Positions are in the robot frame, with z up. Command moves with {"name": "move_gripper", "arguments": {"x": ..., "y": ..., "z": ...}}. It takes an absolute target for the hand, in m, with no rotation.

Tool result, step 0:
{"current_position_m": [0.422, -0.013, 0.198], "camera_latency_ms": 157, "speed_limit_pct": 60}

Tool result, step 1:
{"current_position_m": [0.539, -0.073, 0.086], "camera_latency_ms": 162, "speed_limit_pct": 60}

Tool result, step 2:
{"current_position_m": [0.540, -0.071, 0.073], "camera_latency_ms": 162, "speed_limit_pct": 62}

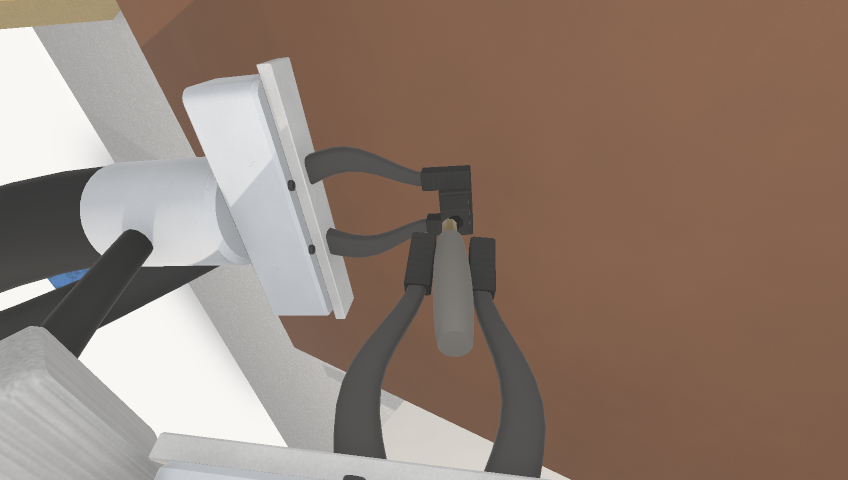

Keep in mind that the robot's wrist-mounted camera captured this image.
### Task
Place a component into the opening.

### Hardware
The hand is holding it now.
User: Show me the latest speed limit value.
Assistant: 62%
